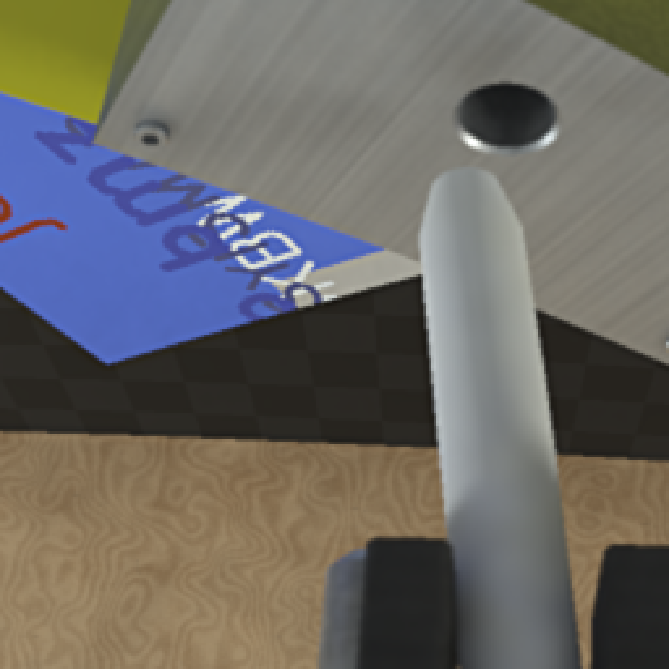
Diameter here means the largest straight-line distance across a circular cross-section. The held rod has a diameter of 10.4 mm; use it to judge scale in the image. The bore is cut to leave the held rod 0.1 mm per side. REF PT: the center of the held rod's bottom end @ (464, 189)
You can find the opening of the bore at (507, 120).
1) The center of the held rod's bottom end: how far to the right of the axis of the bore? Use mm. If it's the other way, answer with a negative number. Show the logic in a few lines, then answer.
Tip at (464, 189), bore at (507, 120)
Gap along the axis ≈ 11.1 mm
Pushed straight in, it lands at (467, 111)
Its miss has a component of 39.4 px left
Scale that way ≈ 9.27 px/mm
Offset = 39.4 / 9.27 = 4.3 mm
So: -4.3
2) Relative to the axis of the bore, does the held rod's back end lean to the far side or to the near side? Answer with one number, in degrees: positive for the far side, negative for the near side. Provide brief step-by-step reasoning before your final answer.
If it were straight, the held rod would be seen about 51° from end-on
It's seen about 50° from end-on
Its back end leans 51 - 50 = 1° to the near side, so its tip points to the far side
So: -1
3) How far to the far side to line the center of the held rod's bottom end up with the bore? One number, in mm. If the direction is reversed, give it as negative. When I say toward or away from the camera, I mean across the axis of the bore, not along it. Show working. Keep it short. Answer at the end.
Tip at (464, 189), bore at (507, 120)
Gap along the axis ≈ 11.1 mm
Pushed straight in, it lands at (467, 111)
Its miss has a component of 7.2 px to the near side
Scale that way ≈ 6.18 px/mm
Offset = 7.2 / 6.18 = 1.2 mm
So: 1.2
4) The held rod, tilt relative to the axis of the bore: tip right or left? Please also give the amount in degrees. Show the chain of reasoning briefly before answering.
Tip at (464, 189)
30 mm back along its center line: (496, 443)
If it were straight, that would be at (452, 445)
The difference has a component of 43.1 px right
At about 11.02 px/mm, that's 43.1 / 11.02 = 3.9 mm
Its back end leans asin(3.9 / 30) = 7° that way, so its tip points left
So: Left, 7 deg
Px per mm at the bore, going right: 9.2
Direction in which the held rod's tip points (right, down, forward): [-0.05, -0.92, 0.39]
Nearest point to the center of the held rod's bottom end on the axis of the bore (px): (505, 198)
